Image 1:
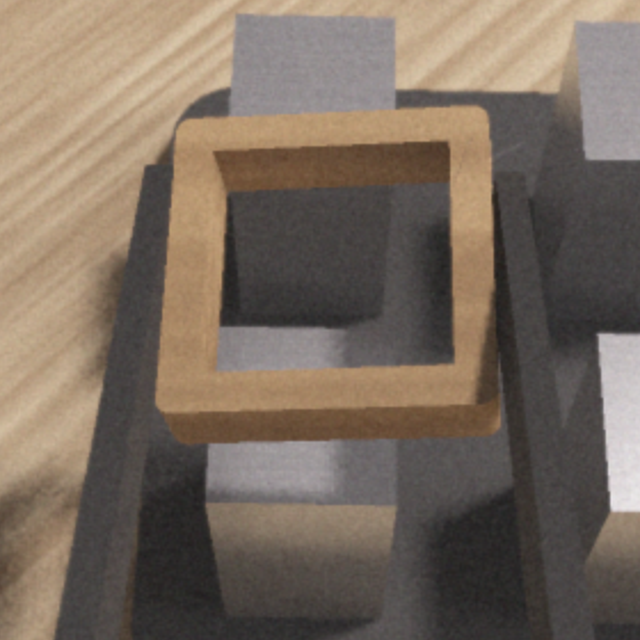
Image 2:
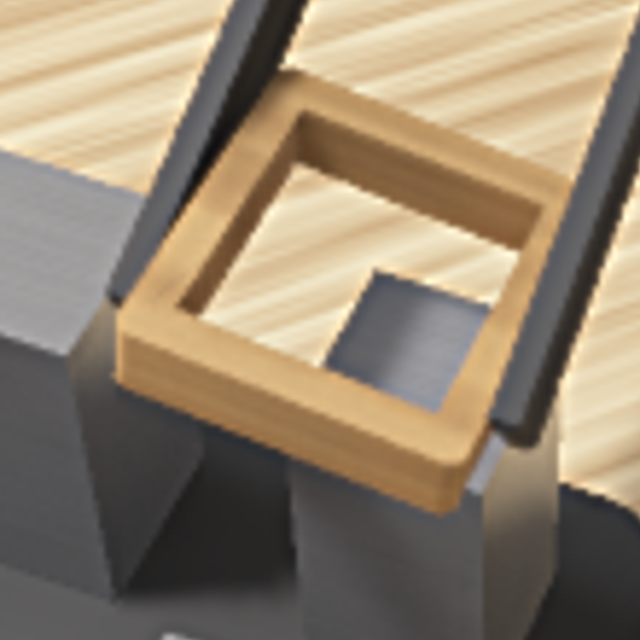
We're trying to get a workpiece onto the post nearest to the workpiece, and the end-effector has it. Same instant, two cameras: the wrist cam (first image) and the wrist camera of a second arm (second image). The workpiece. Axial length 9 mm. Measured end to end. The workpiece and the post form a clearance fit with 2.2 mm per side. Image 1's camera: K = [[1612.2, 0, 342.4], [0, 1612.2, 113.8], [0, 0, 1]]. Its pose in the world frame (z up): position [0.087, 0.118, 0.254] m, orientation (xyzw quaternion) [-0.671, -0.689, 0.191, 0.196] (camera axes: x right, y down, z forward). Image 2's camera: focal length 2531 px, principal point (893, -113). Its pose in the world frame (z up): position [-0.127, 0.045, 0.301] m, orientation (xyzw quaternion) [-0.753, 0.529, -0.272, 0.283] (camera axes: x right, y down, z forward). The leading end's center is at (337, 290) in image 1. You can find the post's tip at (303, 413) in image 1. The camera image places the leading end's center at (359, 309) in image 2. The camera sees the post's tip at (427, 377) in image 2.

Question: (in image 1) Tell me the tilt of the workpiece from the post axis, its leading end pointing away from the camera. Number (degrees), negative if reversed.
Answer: 0.0
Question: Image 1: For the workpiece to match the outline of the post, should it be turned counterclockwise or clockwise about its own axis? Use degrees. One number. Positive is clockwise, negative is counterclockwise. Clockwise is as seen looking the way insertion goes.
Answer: 0.0
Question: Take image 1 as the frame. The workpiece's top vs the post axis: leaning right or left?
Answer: Left
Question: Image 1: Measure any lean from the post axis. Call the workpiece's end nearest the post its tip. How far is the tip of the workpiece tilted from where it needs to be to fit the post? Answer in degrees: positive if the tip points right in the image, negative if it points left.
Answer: +7.2°
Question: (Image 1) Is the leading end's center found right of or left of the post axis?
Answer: Right
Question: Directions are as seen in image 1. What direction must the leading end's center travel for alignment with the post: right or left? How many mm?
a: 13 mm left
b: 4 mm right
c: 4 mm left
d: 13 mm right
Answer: c
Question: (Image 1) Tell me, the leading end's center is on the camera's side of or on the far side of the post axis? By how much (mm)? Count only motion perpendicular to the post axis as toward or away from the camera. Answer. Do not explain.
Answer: 7 mm to the far side
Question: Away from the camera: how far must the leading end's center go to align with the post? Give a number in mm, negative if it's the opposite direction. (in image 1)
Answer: -7
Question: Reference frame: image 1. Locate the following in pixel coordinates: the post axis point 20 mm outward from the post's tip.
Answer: (302, 345)
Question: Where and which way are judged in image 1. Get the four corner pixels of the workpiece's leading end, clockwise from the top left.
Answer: (192, 160), (490, 147), (501, 437), (172, 445)
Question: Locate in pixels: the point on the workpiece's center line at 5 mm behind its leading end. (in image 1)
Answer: (332, 270)
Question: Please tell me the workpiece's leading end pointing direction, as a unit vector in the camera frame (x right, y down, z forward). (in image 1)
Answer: [0.11, 0.52, 0.85]
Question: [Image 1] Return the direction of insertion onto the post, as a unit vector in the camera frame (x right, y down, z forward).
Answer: [-0.01, 0.53, 0.85]
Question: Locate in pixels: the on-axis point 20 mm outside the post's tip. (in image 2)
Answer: (423, 262)
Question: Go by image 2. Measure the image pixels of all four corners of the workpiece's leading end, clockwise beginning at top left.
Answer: (277, 119), (588, 243), (449, 521), (107, 381)
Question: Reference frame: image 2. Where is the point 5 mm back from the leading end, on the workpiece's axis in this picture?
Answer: (363, 281)
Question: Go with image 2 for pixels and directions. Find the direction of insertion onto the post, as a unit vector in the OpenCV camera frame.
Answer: [-0.11, 0.71, 0.69]
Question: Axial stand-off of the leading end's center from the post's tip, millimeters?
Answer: 19 mm
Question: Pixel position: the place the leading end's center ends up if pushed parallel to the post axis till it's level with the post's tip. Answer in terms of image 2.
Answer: (365, 419)
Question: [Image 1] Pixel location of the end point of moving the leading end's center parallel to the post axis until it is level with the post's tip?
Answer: (336, 359)
